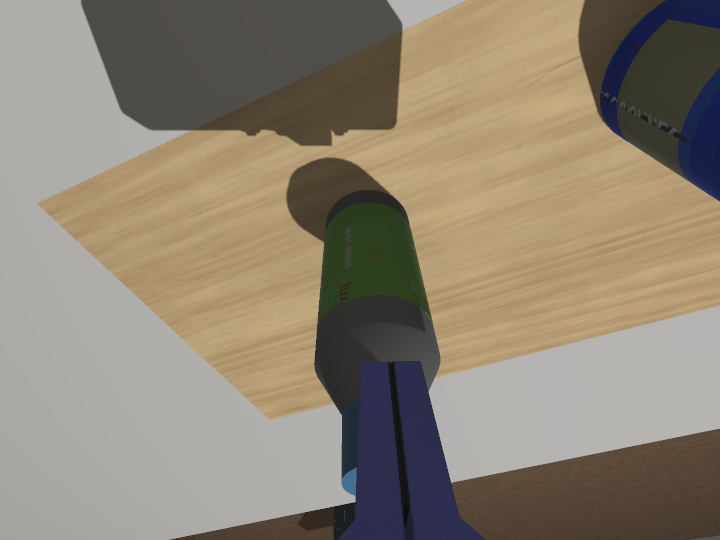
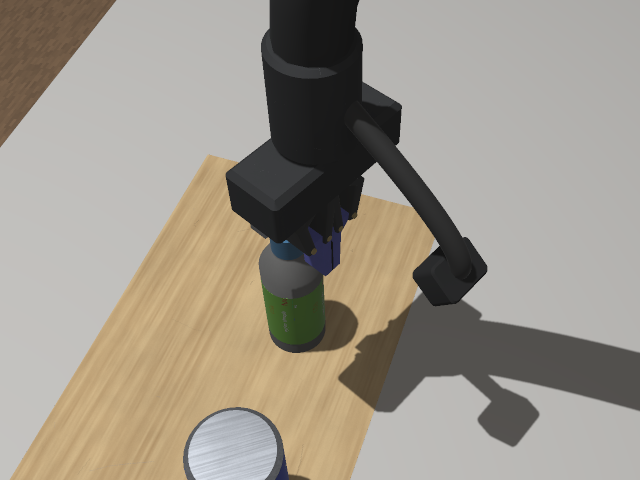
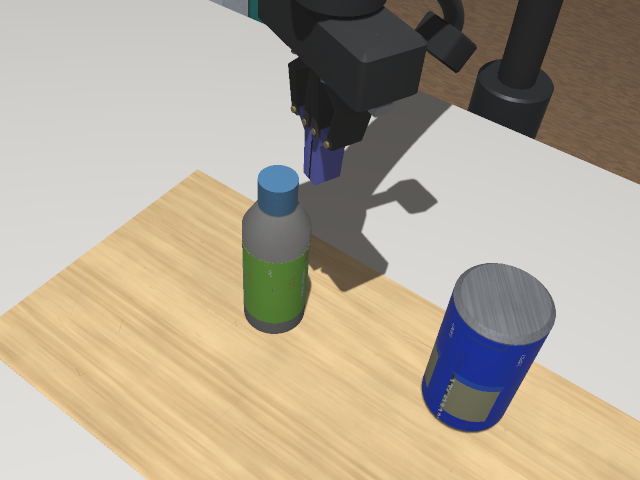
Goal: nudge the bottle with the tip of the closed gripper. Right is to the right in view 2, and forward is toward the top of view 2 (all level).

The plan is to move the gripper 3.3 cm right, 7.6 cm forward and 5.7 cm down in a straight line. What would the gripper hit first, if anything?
Nothing
